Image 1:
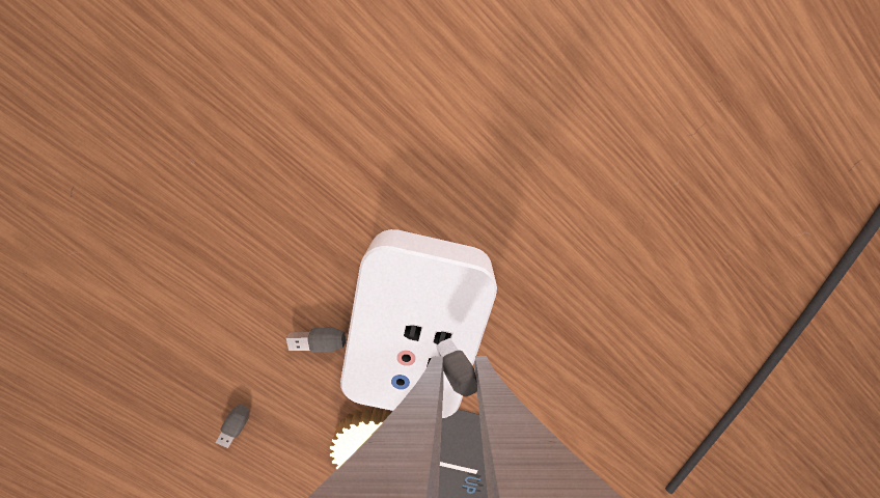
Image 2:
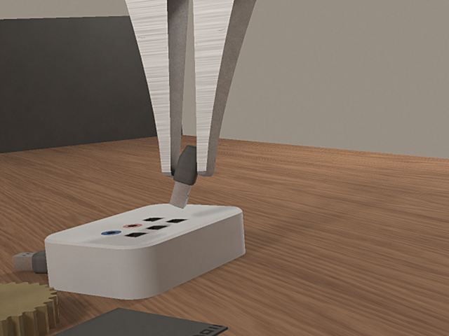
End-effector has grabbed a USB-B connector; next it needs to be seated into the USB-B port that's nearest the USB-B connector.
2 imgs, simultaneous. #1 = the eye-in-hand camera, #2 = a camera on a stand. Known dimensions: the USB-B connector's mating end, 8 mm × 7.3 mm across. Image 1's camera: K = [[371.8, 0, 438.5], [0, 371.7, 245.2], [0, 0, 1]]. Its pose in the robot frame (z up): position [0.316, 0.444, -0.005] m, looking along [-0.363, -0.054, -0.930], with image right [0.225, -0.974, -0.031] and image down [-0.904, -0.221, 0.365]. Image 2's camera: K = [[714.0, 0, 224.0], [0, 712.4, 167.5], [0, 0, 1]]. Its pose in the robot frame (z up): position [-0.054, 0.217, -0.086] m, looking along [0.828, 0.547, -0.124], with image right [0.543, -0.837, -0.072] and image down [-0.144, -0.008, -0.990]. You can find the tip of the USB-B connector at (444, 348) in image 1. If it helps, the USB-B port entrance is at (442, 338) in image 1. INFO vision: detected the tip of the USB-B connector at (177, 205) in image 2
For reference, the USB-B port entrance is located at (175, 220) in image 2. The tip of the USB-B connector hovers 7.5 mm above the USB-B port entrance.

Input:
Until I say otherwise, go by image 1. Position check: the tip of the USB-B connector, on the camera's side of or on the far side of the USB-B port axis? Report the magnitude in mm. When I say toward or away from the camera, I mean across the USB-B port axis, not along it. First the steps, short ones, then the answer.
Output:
Image 1: tip at (444, 348), USB-B port at (442, 338)
Image 2: tip at (177, 205), USB-B port at (175, 220)
Let g be the gap along the axis, d the offset away from image 1's camera, and s the offset to the right in image 1
s ≈ 1.3 mm
In image 1 it looks 3.9 mm out along the axis: 0.58 g + 0.81 d = 3.9
In image 2 it looks 7.4 mm out along the axis: 0.98 g - 0.17 d - 0.08 s = 7.4
Solving: g = 7.6 mm, d = -0.6 mm
=> camera's side, 0.6 mm

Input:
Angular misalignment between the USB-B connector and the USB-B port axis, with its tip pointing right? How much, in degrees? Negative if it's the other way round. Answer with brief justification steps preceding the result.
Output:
Tip at (444, 348)
20 mm back along its center line: (460, 373)
If it were straight, that would be at (443, 379)
The difference has a component of 16.5 px right
At about 2.49 px/mm, that's 16.5 / 2.49 = 6.6 mm
Its rear end leans asin(6.6 / 20) = 19° that way, so its tip points left
=> -19

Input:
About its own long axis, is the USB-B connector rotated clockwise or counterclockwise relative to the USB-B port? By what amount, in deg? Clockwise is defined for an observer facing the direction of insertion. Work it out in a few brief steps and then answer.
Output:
Across its tip, its midline runs from (437, 351) to (452, 344)
Matched to the USB-B port, that would run from (437, 347) to (452, 348)
So it's rolled about 27° counterclockwise
=> counterclockwise, 27°

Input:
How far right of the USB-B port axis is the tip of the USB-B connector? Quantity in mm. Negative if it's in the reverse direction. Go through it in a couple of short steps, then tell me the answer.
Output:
Tip at (444, 348), USB-B port at (442, 338)
Gap along the axis ≈ 7.5 mm
Pushed straight in, it lands at (444, 338)
Its miss has a component of 2.7 px right
Scale that way ≈ 2.13 px/mm
Offset = 2.7 / 2.13 = 1.3 mm
=> +1.3

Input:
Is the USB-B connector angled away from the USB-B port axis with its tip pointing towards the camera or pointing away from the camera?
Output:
away

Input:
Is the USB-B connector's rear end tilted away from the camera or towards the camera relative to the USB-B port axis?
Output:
towards
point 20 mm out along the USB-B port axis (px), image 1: (441, 367)
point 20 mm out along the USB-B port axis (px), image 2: (172, 179)
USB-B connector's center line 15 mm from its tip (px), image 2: (185, 175)
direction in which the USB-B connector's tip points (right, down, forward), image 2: [-0.27, 0.95, 0.15]
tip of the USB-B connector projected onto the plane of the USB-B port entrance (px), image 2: (178, 220)

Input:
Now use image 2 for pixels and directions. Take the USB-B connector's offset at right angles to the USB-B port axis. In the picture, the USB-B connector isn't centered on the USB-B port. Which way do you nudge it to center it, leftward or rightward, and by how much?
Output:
Leftward, 1.4 mm

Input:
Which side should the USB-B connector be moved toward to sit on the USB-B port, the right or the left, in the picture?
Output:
left
